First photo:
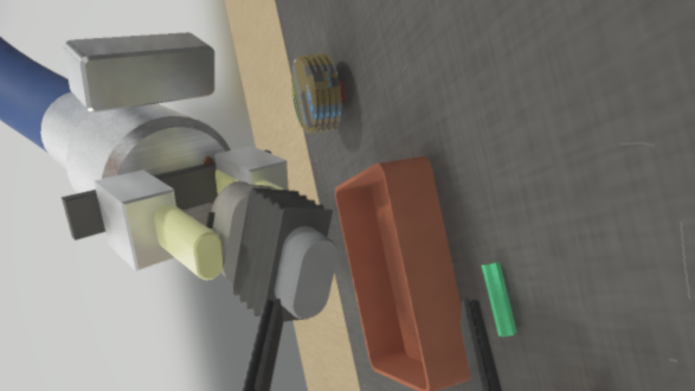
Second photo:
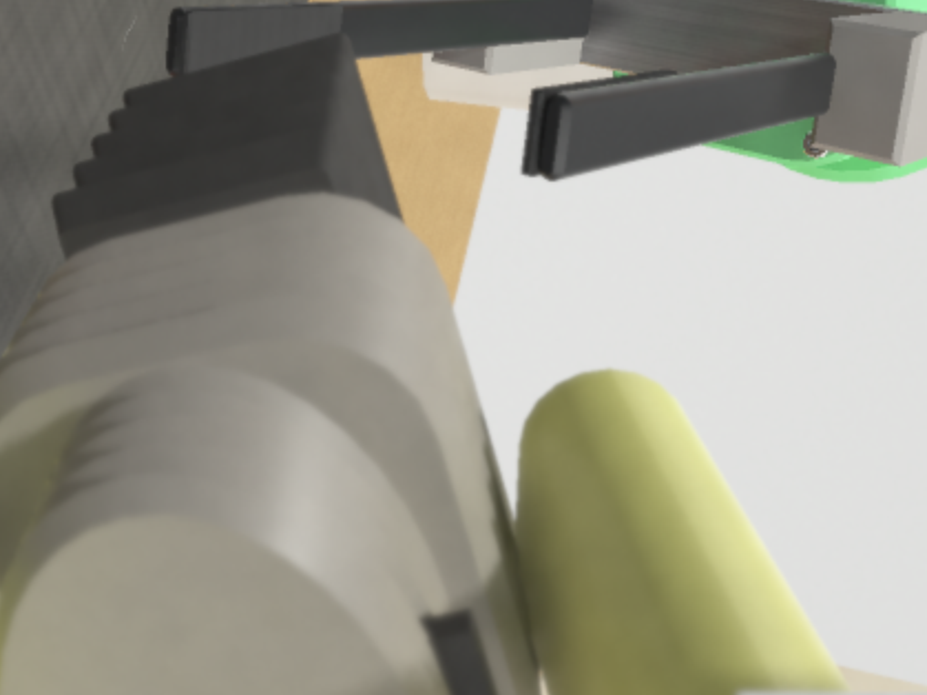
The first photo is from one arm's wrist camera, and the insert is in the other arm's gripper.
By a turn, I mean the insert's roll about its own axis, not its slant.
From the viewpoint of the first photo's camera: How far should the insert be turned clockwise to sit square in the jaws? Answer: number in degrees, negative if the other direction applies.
-17

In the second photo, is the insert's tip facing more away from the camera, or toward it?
away

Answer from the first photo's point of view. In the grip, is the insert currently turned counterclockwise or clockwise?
clockwise

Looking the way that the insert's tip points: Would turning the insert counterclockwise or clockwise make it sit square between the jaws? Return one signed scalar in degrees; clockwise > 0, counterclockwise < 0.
17

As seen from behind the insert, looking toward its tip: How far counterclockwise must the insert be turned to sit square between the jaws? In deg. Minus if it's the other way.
-17
